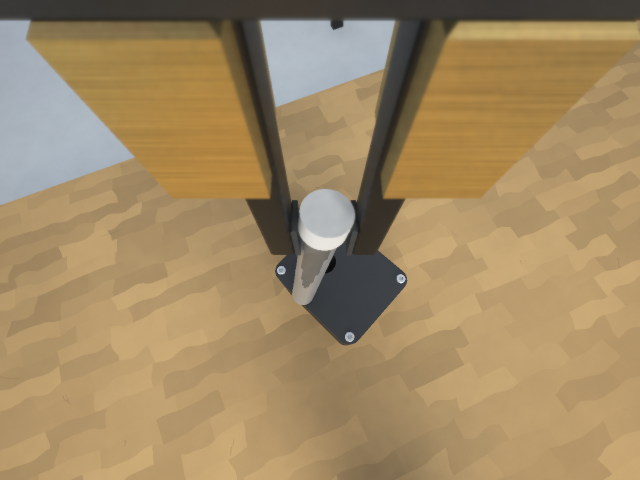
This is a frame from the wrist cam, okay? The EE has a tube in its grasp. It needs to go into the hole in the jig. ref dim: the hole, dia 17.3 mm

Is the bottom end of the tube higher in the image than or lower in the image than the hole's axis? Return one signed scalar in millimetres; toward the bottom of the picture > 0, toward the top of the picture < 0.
23.6
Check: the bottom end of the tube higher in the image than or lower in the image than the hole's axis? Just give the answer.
Lower
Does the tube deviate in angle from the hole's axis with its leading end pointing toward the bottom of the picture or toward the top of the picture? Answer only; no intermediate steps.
Down
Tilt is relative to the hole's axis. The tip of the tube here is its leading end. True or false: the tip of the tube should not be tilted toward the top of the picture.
False
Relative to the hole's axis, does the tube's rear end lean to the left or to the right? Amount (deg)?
10° right
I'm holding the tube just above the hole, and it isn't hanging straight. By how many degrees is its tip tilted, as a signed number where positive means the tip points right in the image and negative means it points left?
-10°
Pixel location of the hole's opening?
(323, 261)
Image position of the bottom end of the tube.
(302, 294)
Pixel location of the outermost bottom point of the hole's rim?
(323, 273)
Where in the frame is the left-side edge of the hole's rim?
(311, 261)
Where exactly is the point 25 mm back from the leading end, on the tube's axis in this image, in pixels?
(305, 285)
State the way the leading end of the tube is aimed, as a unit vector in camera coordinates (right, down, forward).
[-0.12, 0.40, 0.91]
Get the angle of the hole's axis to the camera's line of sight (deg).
17
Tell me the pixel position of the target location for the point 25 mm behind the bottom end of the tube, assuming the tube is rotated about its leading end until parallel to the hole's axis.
(298, 286)
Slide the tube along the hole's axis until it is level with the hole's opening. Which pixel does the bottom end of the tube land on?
(303, 295)
